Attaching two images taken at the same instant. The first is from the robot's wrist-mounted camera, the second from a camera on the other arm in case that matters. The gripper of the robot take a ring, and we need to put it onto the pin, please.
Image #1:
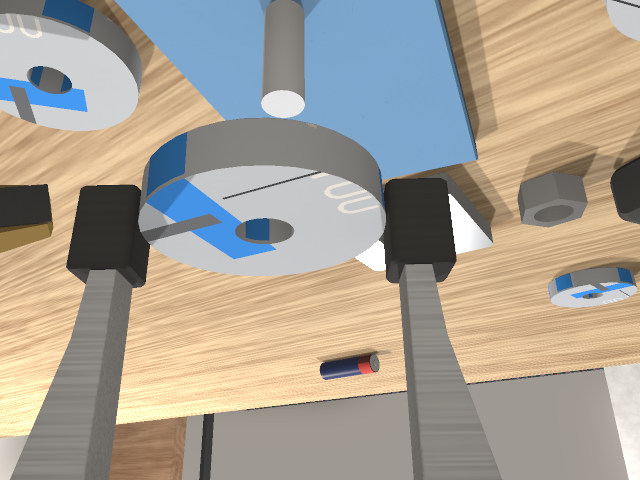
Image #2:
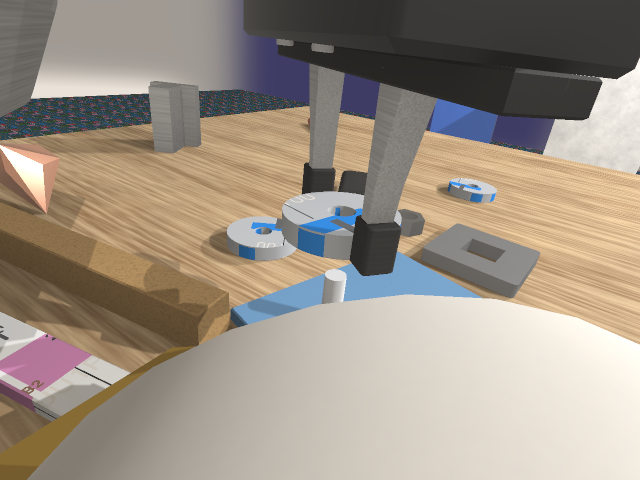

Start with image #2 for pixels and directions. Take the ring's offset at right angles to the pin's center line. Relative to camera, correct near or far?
Far
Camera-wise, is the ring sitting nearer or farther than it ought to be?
nearer
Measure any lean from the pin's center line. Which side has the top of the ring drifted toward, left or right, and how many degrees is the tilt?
Left, 2°
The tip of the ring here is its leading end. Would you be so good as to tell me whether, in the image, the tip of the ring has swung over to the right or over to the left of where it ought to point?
It has swung 2° over to the right.
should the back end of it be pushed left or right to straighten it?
right
